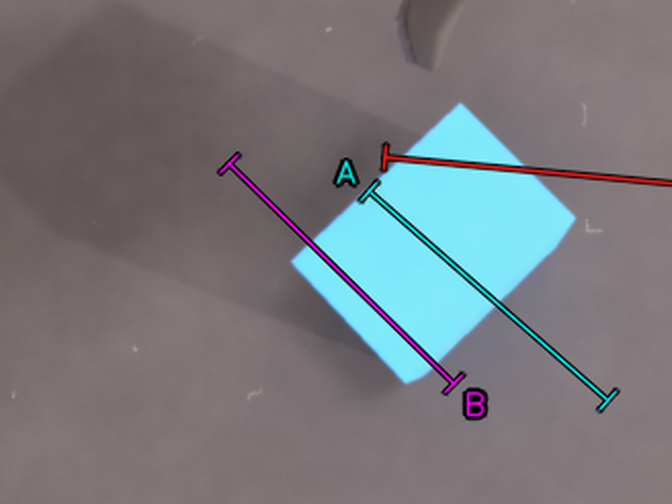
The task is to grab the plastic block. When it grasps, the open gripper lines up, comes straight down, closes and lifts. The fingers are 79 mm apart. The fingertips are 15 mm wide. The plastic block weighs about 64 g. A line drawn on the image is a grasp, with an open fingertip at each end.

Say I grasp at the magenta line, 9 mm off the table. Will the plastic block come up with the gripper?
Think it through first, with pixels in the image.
Open fingertips: [229, 163] and [453, 383]
Way in: clear.
The fingers overlap it by 34 mm from their tips.
Width at the pads: 35 mm
Once gripped, the pads press on it about 5° from head-on.
Weight: about 64 g
Center of mass: [439, 253], 21 mm horizontally from the middle of where it's gripped
The pads can hold that.
Answer: Yes
